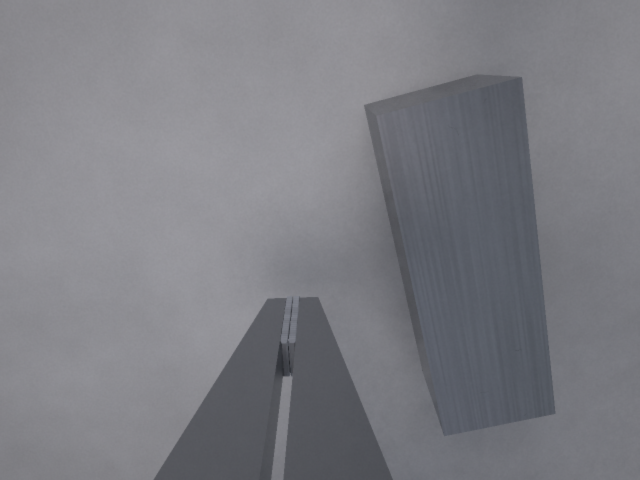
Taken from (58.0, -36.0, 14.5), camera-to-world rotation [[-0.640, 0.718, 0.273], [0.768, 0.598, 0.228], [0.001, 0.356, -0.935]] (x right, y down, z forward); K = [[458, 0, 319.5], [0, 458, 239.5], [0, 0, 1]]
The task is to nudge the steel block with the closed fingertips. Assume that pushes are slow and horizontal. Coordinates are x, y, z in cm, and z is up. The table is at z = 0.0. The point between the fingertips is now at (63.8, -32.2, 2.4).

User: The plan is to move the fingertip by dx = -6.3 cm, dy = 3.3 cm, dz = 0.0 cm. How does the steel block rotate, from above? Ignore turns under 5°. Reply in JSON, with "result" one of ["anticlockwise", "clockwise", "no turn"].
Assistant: {"result": "clockwise"}
